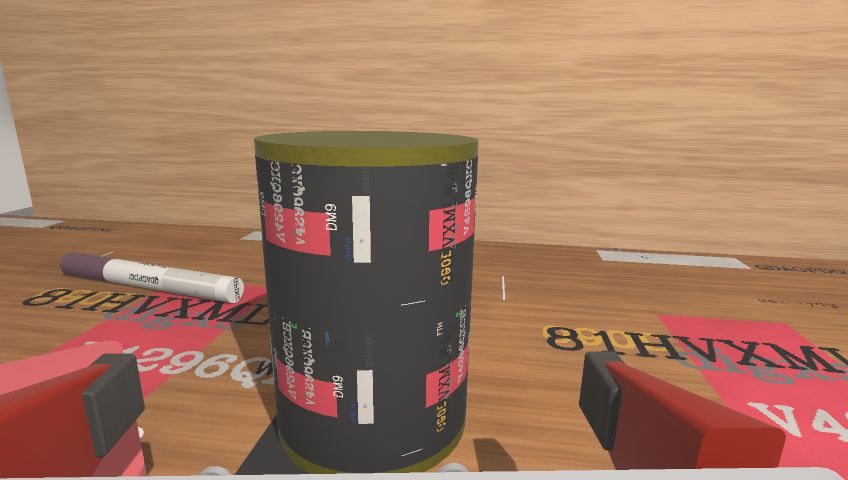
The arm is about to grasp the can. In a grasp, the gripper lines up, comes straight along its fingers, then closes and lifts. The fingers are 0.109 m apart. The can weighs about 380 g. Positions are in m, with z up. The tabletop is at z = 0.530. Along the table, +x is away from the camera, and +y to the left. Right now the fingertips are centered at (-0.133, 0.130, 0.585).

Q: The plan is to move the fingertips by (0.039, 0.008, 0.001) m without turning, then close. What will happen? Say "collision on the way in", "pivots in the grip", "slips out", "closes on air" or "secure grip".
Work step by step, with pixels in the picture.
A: Open fingertips: (185, 311) and (520, 311)
Their height above the table: 0.056 m
Way in: clear.
The fingers overlap it by 0.015 m from their tips.
They meet a corner or a slope.
That's too steep for friction to hold.
Answer: slips out

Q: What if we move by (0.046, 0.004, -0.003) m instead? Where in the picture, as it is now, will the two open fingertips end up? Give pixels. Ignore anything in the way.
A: (208, 313) and (526, 313)

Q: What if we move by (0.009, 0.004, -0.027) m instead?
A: (160, 448) and (546, 444)

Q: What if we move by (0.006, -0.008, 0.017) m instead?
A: (176, 309) and (613, 309)

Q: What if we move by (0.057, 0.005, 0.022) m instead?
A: (212, 231) and (522, 233)

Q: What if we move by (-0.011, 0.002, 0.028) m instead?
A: (78, 295) and (600, 295)

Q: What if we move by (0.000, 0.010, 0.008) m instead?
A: (95, 352) and (545, 350)

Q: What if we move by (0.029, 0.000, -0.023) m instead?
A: (205, 392) and (545, 390)
